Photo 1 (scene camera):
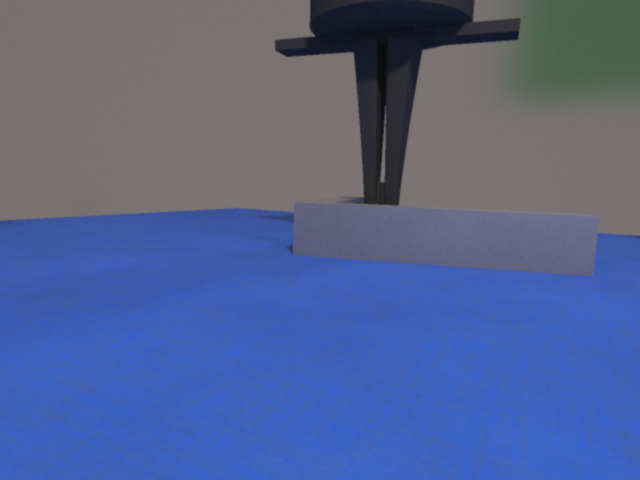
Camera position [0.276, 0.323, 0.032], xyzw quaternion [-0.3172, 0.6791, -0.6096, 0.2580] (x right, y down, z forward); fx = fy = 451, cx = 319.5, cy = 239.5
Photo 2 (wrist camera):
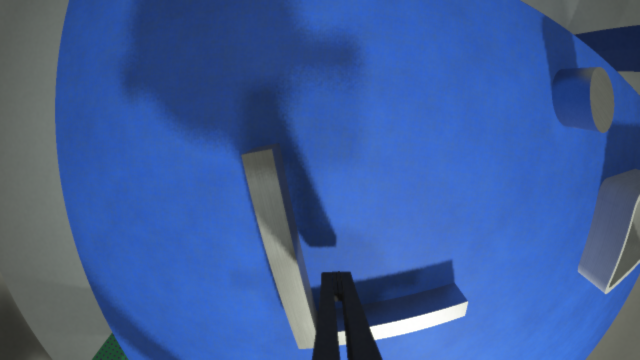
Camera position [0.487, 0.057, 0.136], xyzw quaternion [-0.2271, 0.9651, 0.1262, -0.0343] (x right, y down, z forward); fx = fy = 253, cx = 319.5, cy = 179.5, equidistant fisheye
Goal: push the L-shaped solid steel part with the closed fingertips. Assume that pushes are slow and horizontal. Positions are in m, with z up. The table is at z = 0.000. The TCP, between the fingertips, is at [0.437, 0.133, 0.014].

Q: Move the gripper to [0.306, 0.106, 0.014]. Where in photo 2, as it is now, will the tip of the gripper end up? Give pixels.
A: [496, 292]

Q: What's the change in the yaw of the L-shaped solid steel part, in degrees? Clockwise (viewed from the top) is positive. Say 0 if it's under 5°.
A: 0
